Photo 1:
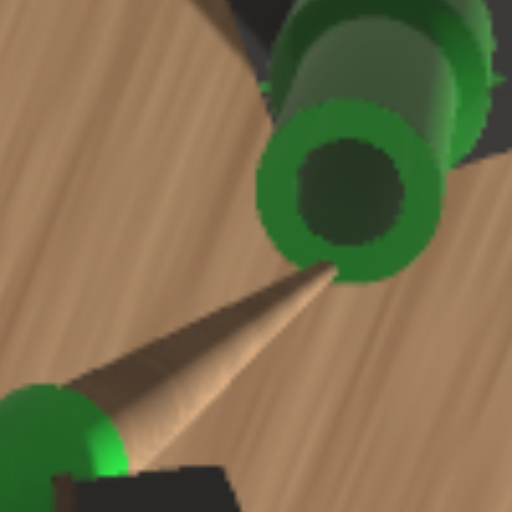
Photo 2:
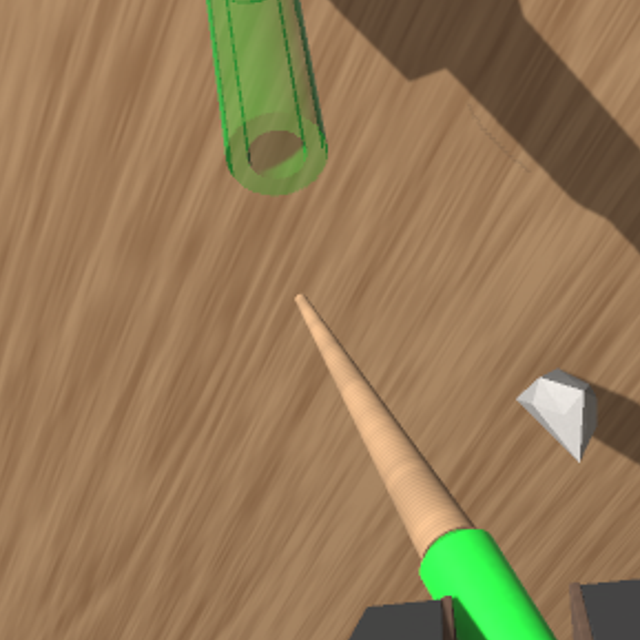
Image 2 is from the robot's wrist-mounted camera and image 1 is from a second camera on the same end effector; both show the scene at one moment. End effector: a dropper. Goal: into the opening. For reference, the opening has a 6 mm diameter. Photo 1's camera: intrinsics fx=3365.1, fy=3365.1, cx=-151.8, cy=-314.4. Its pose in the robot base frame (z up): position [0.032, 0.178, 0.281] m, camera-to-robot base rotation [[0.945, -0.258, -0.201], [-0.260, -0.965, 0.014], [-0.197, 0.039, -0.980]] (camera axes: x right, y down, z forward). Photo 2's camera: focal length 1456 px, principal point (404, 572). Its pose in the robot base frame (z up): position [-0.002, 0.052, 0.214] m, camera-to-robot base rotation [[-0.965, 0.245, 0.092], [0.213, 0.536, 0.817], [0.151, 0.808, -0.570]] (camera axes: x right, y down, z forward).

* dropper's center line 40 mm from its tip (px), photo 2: (493, 618)
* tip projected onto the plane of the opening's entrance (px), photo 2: (277, 154)
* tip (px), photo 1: (325, 270)
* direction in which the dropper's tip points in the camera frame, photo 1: [0.46, -0.08, 0.89]
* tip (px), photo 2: (300, 298)
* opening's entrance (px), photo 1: (348, 192)
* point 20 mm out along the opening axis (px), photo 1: (327, 267)
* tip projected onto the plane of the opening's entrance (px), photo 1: (347, 192)

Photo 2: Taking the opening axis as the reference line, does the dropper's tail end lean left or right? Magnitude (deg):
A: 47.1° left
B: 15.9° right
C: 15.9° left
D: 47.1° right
B

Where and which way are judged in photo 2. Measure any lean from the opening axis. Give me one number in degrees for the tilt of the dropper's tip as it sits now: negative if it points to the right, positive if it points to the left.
+15.9°
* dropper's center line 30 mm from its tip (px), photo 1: (86, 440)
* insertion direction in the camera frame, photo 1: [0.20, -0.04, 0.98]
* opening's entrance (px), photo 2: (277, 154)

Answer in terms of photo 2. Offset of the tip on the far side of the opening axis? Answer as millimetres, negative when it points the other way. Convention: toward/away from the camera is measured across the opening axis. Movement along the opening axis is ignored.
0.0
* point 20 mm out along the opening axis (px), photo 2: (298, 293)
